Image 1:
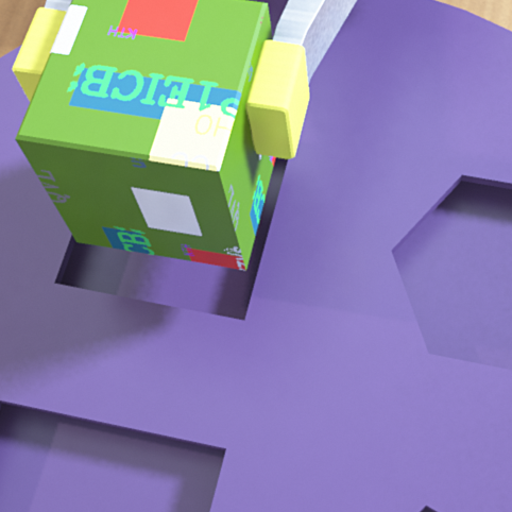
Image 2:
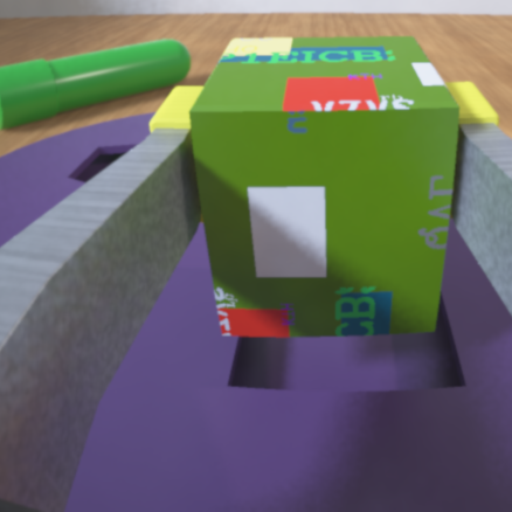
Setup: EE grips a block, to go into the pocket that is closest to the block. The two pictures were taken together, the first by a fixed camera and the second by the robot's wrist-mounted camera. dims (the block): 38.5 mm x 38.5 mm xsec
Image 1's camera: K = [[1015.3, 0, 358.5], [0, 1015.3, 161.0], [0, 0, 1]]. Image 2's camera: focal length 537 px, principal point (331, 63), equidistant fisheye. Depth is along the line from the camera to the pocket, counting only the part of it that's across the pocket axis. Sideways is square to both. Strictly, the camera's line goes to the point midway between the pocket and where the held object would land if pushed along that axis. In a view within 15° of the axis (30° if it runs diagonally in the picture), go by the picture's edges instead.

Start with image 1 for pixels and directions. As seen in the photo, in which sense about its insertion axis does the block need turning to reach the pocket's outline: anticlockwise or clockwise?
clockwise
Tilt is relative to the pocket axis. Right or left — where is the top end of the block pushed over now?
It is pushed over to the right.
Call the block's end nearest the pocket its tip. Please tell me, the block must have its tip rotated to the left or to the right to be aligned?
To the right.
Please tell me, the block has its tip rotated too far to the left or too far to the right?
Too far to the left.
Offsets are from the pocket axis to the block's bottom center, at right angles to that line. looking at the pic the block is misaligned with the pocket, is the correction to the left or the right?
to the left
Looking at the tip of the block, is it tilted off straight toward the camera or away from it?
Toward
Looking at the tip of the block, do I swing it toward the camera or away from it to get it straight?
Away
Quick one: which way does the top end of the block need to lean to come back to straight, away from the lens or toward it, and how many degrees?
Toward the lens, 2°
